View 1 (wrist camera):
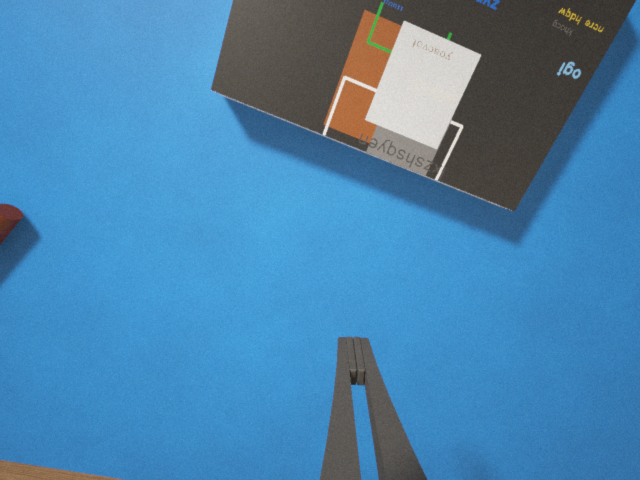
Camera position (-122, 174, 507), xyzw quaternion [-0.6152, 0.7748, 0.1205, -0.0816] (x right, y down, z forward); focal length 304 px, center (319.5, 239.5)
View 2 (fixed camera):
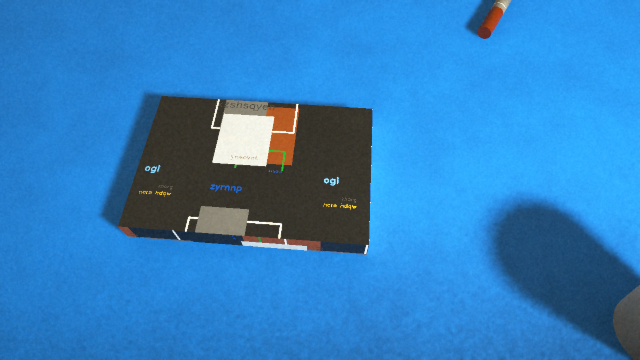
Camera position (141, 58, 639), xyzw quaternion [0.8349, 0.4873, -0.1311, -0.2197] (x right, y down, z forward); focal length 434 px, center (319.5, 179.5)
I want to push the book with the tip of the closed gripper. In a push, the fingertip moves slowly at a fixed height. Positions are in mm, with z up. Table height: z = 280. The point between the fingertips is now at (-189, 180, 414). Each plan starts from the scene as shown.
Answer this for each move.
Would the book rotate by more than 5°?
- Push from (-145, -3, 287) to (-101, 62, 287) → No
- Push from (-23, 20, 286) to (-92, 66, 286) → Yes
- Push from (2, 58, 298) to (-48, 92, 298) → No
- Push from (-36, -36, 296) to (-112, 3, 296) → Yes
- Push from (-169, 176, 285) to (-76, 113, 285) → No
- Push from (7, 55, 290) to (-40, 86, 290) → No
